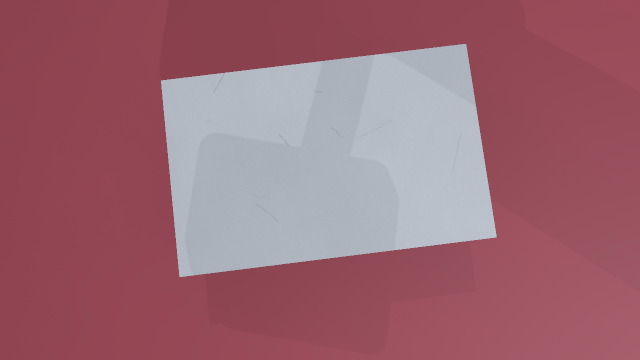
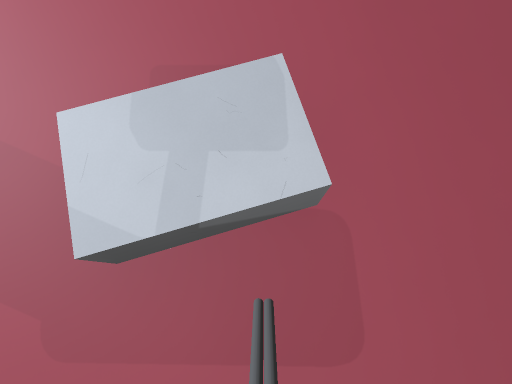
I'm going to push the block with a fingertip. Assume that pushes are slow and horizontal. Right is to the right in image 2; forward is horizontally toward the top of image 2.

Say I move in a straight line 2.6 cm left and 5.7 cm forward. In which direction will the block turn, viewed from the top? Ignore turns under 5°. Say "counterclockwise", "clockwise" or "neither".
neither

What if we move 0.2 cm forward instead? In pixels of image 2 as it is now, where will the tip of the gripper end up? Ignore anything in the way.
(263, 315)

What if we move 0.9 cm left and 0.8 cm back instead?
(237, 346)
